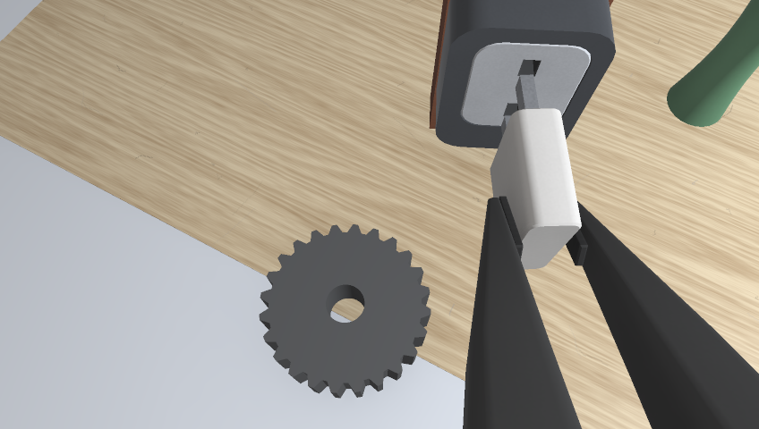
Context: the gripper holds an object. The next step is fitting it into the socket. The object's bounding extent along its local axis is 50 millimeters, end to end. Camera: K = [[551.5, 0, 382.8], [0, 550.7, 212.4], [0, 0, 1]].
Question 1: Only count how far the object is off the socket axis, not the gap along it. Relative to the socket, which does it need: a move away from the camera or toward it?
toward
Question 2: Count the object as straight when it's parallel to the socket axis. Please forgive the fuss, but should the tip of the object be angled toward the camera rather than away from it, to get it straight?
No
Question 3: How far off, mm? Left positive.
1.7 mm
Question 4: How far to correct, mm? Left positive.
-1.7 mm
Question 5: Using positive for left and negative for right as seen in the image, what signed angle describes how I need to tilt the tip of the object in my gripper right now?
-5°
